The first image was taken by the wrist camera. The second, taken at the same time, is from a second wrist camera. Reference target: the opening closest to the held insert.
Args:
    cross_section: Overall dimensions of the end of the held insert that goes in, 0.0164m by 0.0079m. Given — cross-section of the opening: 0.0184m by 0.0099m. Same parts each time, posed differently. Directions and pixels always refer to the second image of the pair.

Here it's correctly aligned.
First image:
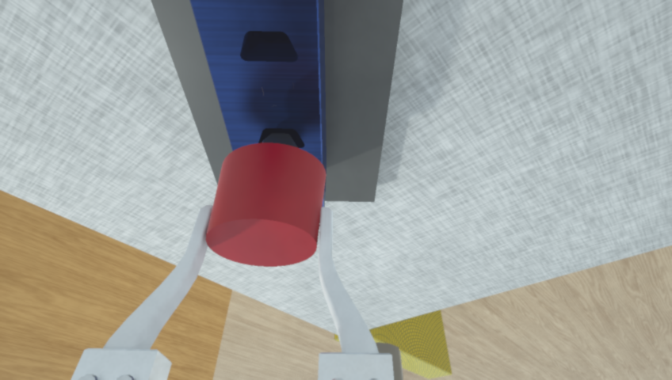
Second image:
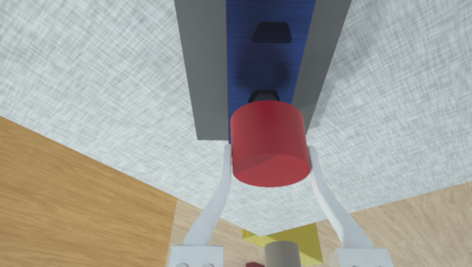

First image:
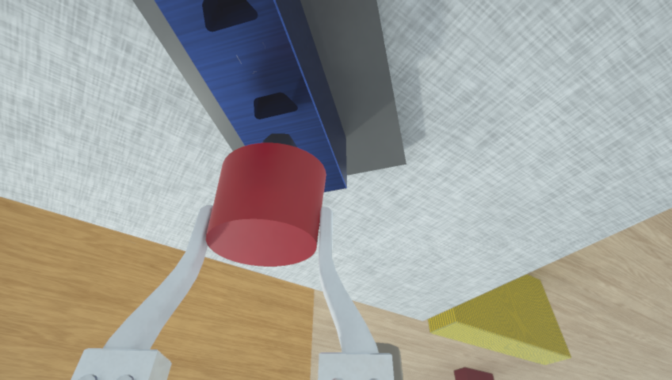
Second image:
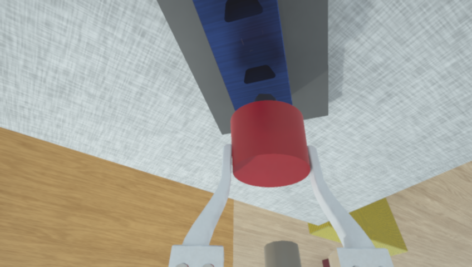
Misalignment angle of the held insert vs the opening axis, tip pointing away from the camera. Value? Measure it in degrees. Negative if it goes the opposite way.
0
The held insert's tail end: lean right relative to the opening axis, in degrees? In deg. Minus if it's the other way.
-1
